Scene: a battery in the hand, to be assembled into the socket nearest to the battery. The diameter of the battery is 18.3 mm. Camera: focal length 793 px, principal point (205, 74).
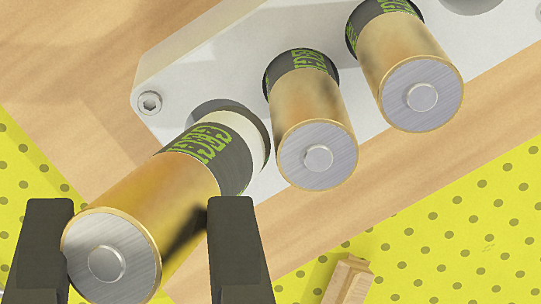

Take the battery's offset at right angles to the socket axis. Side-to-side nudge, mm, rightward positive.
-3.0 mm
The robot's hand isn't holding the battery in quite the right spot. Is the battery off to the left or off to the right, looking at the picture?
It's off to the right.
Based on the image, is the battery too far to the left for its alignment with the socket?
No
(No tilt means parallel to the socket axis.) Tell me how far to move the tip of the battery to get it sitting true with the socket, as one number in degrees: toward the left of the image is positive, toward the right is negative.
19°
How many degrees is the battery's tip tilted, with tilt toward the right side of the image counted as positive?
19°
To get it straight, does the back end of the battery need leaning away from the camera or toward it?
Away from the camera
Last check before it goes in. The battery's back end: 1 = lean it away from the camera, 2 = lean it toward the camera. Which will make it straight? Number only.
1
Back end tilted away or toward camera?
toward
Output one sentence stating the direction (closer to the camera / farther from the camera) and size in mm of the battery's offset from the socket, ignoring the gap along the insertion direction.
The battery is 11.3 mm closer to the camera.
